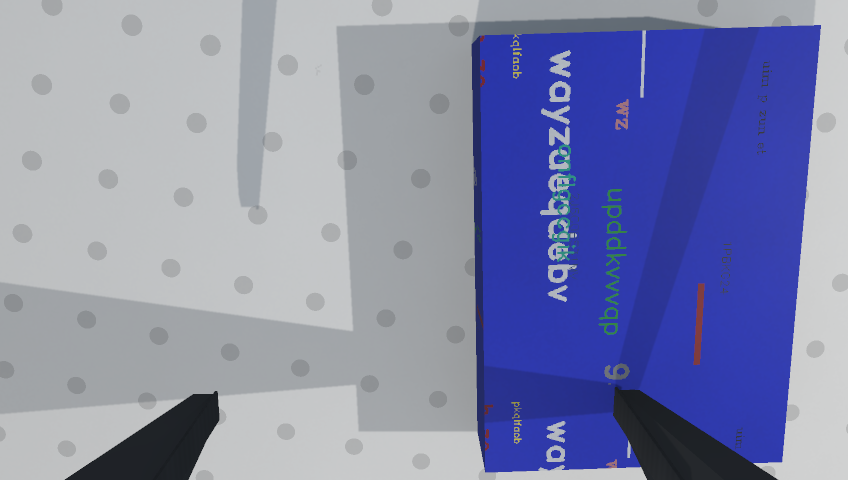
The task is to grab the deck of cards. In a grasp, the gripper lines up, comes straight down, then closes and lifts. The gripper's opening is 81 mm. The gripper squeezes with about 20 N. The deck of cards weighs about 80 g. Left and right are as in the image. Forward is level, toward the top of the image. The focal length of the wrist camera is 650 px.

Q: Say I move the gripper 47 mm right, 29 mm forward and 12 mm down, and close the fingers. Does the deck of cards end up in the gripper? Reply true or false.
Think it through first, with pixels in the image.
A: Open fingertips: [445, 252] and [820, 249]
Their height above the table: 7 mm
Way in: clear.
The fingers overlap it by 11 mm from their tips.
Width at the pads: 63 mm
Once gripped, the pads press on it head-on.
Weight: about 80 g
Center of mass: [627, 254], 1 mm horizontally from the middle of where it's gripped
The pads can hold that.
Answer: true
